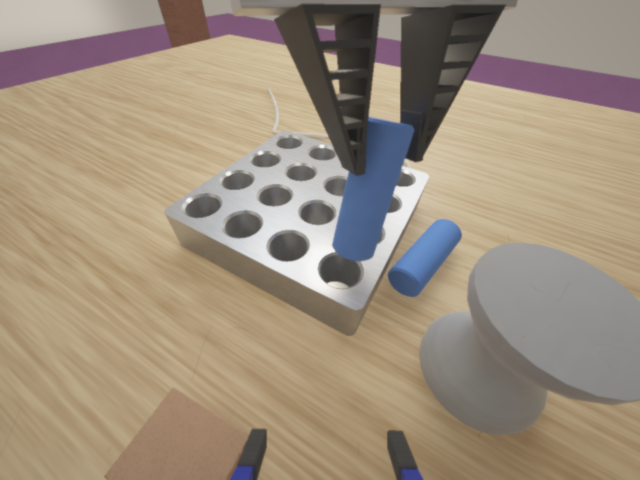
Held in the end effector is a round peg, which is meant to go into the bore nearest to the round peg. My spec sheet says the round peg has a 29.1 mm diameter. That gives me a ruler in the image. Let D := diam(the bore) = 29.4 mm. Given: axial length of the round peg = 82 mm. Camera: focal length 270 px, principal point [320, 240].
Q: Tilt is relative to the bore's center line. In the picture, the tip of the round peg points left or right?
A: left
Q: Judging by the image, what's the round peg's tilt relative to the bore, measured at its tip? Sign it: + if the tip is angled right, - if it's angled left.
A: -5°
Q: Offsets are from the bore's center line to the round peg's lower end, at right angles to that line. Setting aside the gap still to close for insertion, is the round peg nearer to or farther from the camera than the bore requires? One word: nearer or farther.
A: farther
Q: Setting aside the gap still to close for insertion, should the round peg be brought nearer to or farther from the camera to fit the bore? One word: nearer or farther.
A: nearer
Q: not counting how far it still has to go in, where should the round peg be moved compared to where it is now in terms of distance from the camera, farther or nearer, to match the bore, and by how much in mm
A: nearer, 5 mm
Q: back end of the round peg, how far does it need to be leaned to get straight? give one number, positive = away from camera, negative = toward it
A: -21°
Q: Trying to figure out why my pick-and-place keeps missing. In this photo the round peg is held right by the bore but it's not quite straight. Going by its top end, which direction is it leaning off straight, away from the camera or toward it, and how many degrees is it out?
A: Away from the camera, 21°
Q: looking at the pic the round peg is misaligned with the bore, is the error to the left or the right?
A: to the right
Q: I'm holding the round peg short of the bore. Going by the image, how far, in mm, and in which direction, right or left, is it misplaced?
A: 6 mm, right
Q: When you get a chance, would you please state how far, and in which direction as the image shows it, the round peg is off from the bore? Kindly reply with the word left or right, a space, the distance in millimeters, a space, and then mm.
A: right 6 mm
